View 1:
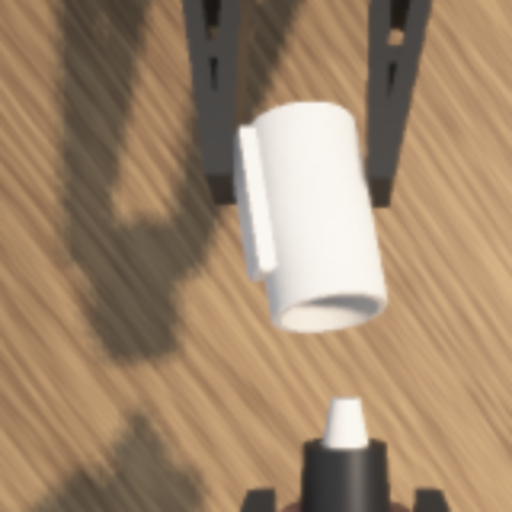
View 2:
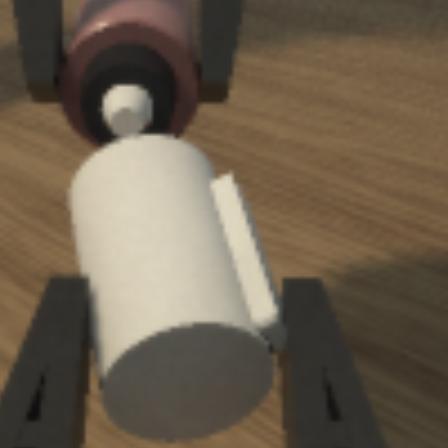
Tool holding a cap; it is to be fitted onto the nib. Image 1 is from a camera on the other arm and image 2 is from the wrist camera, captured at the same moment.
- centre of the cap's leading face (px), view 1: (330, 314)
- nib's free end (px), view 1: (345, 398)
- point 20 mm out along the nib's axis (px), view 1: (345, 255)
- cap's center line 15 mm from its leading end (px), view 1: (314, 220)
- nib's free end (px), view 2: (126, 123)
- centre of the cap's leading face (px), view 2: (143, 192)
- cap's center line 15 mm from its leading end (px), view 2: (164, 282)
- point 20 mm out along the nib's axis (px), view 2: (121, 176)
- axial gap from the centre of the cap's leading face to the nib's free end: 11.7 mm
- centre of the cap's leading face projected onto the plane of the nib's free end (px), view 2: (144, 160)
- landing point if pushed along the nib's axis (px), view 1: (330, 393)
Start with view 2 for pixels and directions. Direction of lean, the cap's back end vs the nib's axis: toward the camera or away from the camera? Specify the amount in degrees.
away, 19.8°
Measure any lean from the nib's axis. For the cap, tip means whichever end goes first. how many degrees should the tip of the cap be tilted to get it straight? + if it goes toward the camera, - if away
-19.8°
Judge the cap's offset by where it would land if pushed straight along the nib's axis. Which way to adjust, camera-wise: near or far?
Near.
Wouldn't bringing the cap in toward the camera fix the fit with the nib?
Yes
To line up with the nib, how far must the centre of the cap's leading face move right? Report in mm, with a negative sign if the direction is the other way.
-2.5
